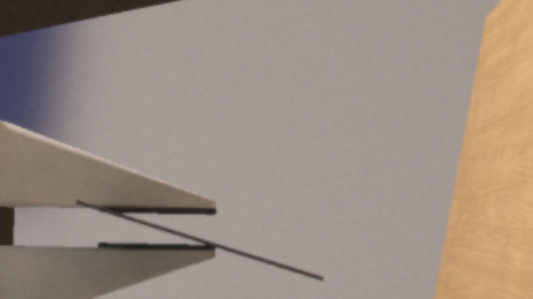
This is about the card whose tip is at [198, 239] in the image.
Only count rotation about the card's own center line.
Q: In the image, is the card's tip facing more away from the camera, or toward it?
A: toward
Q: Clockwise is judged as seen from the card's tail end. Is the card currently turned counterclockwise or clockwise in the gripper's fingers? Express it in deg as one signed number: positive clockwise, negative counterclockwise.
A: -16
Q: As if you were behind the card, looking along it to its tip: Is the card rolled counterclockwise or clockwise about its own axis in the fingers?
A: counterclockwise
